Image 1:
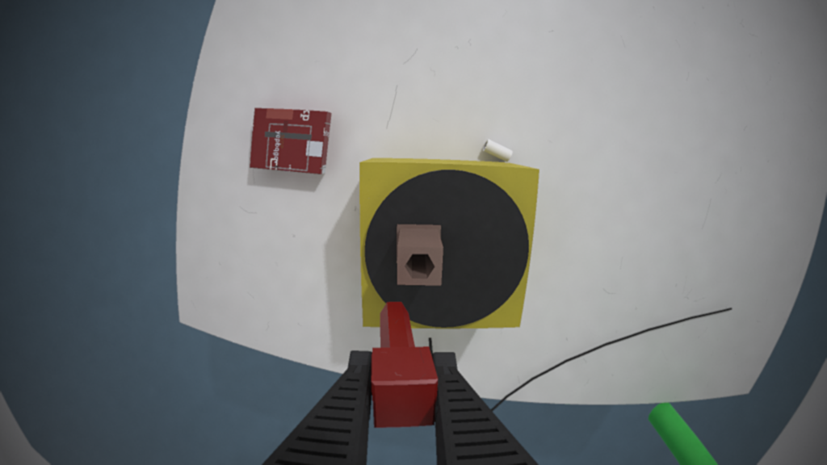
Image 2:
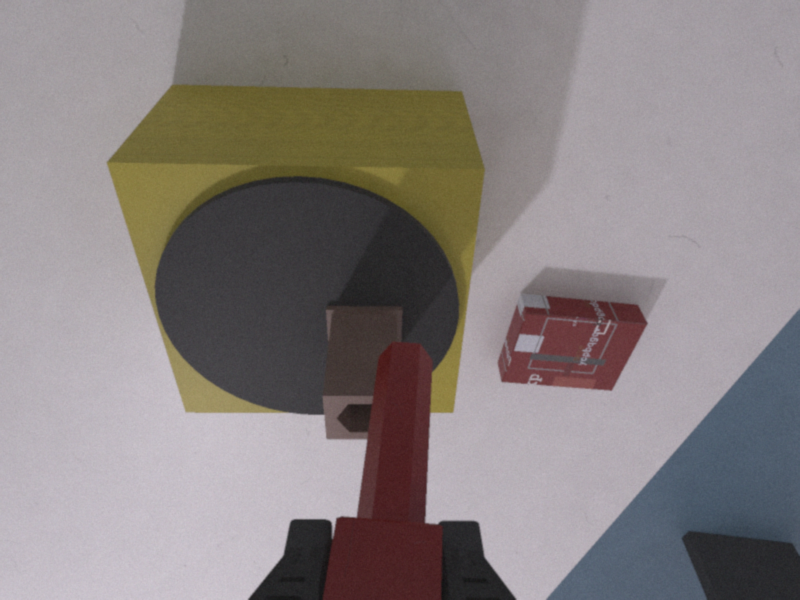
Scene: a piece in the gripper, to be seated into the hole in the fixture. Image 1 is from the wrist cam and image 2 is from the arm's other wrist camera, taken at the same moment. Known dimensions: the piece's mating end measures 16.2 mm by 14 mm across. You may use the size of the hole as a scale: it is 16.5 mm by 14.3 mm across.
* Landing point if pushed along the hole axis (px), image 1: [394, 312]
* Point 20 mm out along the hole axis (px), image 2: [359, 470]
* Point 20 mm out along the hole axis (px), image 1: [420, 280]
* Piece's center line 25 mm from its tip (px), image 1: [396, 334]
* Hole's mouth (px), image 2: [361, 418]
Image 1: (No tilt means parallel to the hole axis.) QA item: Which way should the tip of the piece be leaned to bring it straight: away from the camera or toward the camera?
The tip should be leaned 3.6° toward the camera.
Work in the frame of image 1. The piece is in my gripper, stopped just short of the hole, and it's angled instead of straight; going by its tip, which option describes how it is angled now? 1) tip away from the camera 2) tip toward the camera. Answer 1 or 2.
1
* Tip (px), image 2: [405, 358]
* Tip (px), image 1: [394, 313]
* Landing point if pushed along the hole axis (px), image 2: [405, 356]
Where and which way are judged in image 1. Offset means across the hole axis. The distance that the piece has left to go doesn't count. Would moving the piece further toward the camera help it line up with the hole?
Yes
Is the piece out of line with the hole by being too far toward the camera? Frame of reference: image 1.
No
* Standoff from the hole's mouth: 1.0 mm
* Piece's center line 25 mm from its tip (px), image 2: [399, 428]
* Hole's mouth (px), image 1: [419, 266]
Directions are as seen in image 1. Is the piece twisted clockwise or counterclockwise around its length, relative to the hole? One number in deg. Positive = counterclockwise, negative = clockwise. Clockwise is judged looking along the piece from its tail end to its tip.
-0.1
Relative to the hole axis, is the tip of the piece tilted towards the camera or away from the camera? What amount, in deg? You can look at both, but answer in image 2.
3.5 degrees towards
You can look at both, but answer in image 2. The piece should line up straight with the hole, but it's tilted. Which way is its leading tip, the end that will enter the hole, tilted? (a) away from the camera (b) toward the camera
b
